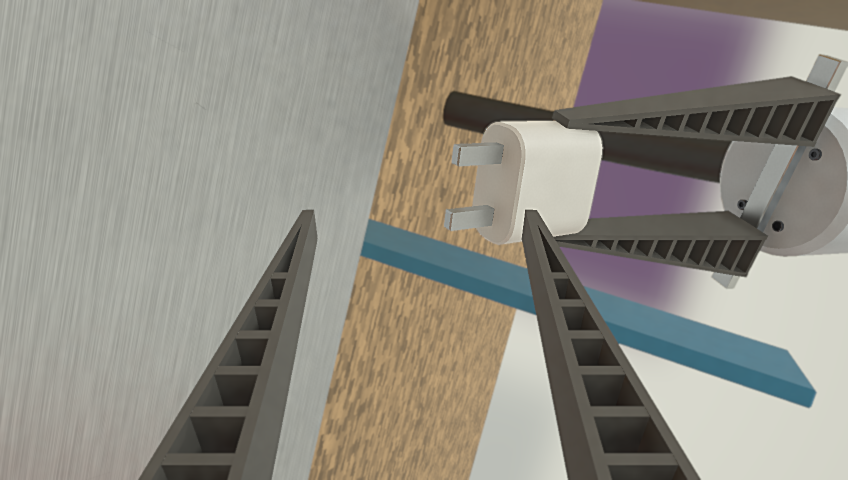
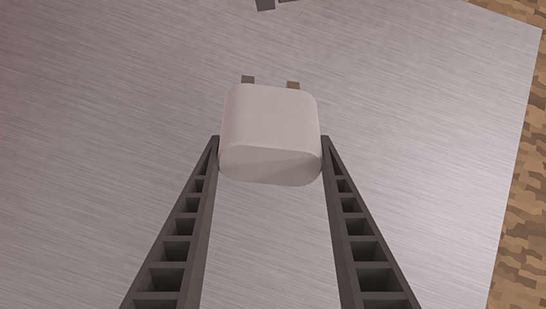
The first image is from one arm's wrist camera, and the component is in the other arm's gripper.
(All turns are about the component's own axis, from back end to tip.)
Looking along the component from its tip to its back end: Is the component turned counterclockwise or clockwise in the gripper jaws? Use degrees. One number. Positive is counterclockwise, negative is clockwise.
+9
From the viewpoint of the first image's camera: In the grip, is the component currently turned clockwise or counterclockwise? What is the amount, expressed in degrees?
Counterclockwise, 9 degrees
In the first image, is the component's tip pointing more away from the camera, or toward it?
Toward
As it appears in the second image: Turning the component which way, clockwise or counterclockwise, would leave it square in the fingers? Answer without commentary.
Counterclockwise
